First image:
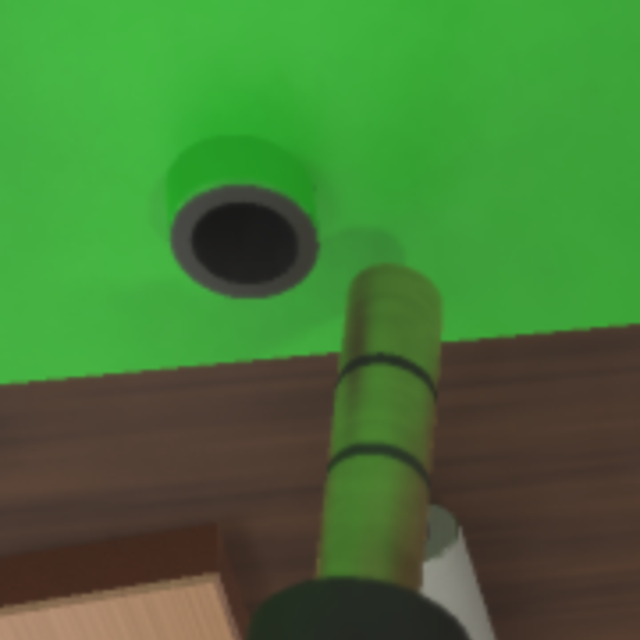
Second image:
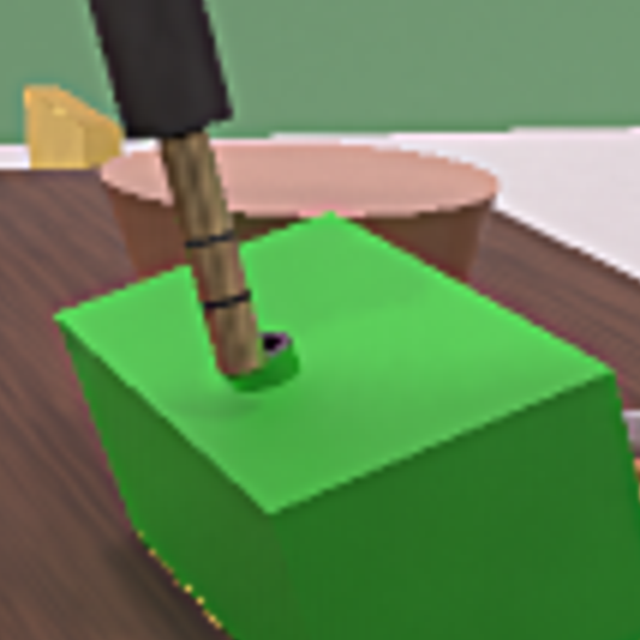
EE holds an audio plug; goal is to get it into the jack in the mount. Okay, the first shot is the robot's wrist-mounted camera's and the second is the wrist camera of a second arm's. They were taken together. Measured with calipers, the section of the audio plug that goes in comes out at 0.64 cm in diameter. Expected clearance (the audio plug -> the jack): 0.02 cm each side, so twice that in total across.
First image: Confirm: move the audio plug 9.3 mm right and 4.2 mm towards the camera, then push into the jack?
Not yet. That move goes the wrong way. Swing the audio plug's rear end 9 deg right and 5 deg away from the camera, pivoting on its leading end. Move the audio plug 9.3 mm left and 4.2 mm towards the camera. Then slide it straight in.
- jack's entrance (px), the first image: (245, 243)
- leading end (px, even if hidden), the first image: (396, 293)
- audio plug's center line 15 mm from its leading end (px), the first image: (380, 462)
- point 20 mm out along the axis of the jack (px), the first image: (270, 501)
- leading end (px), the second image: (245, 375)
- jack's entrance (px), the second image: (257, 347)
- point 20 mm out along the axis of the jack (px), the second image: (209, 197)
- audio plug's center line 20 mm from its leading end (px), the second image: (202, 213)
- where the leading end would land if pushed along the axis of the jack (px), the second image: (246, 378)
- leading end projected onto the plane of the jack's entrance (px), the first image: (395, 287)
